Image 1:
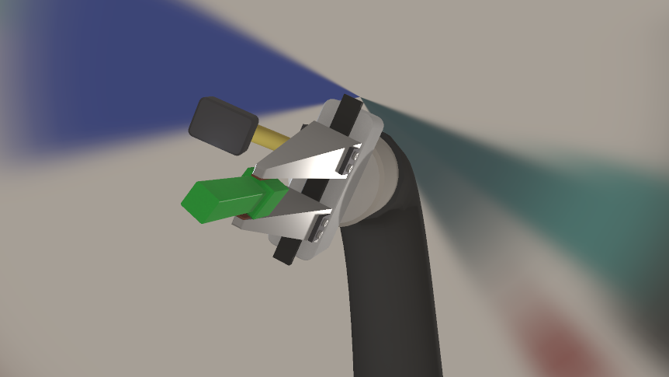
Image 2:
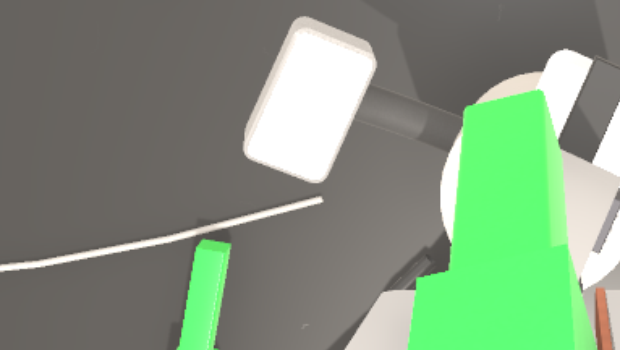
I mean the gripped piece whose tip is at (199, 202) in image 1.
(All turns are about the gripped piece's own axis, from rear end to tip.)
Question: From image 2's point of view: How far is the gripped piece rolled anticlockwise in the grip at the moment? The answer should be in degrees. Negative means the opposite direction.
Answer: +15
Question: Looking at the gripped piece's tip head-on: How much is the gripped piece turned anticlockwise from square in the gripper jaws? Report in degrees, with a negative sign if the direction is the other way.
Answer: -15
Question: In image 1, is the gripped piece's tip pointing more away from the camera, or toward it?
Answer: Toward
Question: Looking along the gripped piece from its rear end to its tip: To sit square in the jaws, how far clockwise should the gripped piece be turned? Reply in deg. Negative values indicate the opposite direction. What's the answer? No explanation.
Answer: +15
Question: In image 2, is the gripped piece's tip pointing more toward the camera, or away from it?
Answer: Away
